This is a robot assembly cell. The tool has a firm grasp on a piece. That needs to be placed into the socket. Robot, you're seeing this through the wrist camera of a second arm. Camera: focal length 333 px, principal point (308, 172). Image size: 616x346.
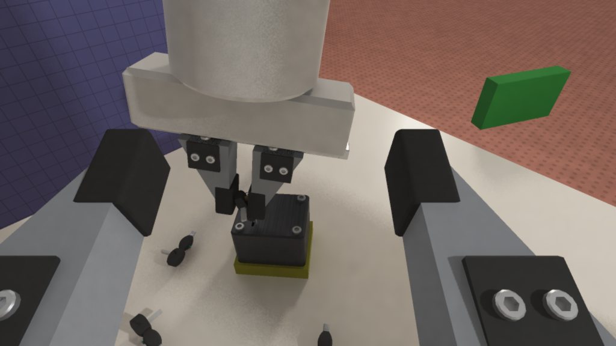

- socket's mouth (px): (252, 223)
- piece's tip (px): (256, 222)
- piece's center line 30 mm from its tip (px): (238, 195)
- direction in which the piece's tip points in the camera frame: [0.23, 0.63, 0.74]
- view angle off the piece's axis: 39°
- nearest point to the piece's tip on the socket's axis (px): (252, 221)
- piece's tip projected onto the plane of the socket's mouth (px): (256, 224)
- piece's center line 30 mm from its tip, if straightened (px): (250, 189)
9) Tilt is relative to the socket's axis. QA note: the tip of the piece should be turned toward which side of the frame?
Left
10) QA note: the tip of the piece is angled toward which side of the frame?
Right
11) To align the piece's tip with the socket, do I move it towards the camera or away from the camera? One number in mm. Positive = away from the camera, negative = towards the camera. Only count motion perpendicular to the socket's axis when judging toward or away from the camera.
1.3
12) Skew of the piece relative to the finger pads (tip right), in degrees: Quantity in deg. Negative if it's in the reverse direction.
19
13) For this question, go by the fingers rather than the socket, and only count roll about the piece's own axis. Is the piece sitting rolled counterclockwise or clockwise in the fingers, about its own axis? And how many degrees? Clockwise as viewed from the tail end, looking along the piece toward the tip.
Unclear from this view: probably between 3° counterclockwise and 57° counterclockwise. I'd look again from closer, or from another side.
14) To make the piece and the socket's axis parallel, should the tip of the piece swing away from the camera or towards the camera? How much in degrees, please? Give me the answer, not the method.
towards, 5°
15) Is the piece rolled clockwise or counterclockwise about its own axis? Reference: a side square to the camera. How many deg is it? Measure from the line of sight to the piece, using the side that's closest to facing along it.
Can't tell exactly from this view: probably between 34° clockwise and 19° counterclockwise. A closer look or another angle would help.
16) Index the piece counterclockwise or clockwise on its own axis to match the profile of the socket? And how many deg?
Can't tell exactly from this view: probably between 28° clockwise and 26° counterclockwise. I'd look again from closer, or from another side.
